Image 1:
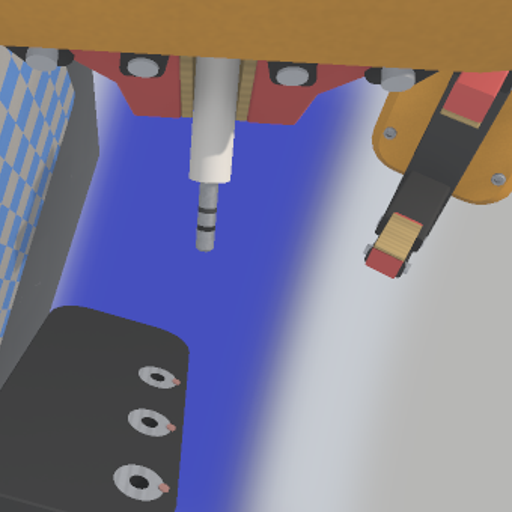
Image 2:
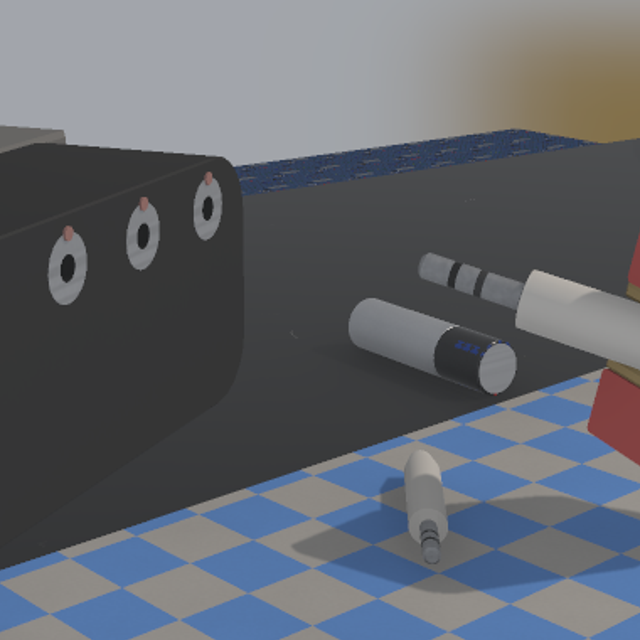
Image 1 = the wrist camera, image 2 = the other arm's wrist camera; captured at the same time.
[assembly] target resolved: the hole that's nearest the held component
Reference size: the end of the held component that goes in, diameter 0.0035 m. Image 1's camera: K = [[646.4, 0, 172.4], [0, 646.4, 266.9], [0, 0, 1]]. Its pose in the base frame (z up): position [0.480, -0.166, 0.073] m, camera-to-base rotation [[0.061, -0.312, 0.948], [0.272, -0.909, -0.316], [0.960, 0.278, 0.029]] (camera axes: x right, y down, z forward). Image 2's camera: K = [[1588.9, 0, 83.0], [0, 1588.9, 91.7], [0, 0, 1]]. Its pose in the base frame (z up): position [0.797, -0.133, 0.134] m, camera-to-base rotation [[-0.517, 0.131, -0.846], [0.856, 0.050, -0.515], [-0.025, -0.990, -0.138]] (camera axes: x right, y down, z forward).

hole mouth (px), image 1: (149, 422)
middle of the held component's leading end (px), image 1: (204, 249)
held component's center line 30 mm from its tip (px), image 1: (216, 90)
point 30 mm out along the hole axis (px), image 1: (188, 298)
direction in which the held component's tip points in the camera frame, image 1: [-0.05, 0.94, 0.33]
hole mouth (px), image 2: (143, 236)
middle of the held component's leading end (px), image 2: (421, 264)
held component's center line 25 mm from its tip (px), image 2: (613, 327)
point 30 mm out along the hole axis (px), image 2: (339, 257)
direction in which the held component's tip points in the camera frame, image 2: [-0.85, -0.26, 0.45]
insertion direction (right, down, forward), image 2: [-0.86, -0.05, 0.51]
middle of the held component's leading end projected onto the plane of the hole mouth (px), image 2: (147, 233)
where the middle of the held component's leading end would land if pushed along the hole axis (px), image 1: (149, 425)

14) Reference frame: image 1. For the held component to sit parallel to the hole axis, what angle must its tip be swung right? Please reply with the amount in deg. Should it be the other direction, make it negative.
-12.6

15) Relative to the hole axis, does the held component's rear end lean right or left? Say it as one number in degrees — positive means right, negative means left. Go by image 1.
-12.6

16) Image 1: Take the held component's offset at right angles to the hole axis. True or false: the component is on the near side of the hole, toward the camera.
True

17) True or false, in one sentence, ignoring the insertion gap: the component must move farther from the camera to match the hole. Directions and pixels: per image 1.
True, it must move farther from the camera.

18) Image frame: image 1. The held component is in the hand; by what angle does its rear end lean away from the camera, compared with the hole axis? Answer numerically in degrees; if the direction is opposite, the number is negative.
-2.1
